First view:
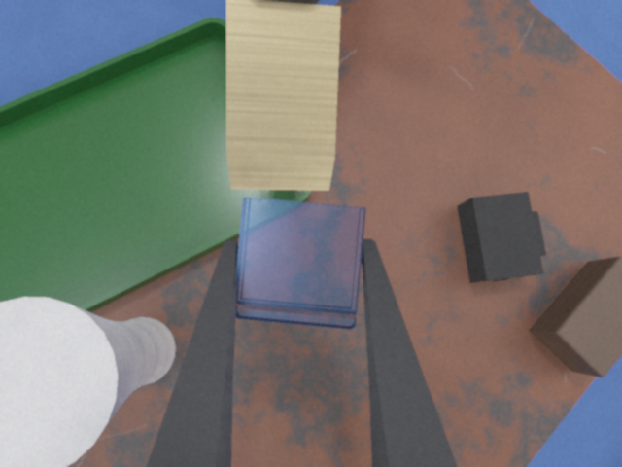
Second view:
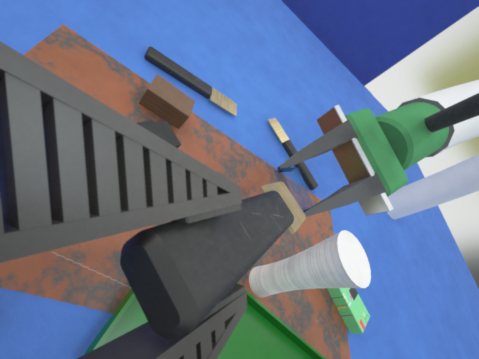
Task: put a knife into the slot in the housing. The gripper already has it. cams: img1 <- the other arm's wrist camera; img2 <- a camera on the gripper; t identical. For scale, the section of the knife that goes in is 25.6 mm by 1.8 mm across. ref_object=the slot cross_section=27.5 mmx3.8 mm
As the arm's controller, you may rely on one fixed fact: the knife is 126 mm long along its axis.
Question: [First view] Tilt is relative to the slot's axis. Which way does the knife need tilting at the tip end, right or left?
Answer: Left
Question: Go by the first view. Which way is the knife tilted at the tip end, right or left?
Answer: Right
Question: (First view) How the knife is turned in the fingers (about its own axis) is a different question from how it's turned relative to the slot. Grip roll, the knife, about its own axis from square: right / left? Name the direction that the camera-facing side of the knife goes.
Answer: Right
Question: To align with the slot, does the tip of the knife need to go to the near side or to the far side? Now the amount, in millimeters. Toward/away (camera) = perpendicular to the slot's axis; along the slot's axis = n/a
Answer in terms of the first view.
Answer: Far side, 4 mm
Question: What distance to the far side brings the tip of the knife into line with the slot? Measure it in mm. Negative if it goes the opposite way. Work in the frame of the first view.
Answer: +4
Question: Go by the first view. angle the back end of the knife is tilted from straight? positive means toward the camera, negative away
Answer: +10°
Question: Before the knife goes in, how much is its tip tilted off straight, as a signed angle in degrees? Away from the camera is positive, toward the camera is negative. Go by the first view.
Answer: +10°
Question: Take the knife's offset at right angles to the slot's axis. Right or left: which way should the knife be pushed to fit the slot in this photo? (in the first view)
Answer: It should be pushed to the right.
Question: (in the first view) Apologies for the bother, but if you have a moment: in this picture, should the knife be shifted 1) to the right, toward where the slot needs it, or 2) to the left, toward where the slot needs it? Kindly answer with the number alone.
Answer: 1
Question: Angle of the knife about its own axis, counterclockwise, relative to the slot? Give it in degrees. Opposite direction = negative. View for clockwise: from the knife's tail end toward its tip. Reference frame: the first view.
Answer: +12
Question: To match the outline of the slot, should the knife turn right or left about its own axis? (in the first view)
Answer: Left
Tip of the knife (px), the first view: (280, 189)
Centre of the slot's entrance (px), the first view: (304, 203)
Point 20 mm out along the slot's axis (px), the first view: (311, 122)
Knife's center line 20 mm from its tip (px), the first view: (282, 103)
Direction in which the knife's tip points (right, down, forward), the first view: [-0.03, 0.98, 0.19]
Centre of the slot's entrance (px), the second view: (286, 192)
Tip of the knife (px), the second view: (294, 199)
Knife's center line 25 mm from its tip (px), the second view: (285, 204)
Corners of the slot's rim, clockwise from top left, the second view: (276, 172), (281, 170), (297, 211), (291, 213)
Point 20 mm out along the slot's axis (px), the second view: (272, 195)
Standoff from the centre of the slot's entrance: 3 mm
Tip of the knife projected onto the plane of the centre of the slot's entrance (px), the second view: (295, 198)
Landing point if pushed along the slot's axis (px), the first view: (279, 199)
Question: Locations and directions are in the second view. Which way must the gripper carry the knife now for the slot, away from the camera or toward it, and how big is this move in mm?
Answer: Away from the camera, 4 mm.
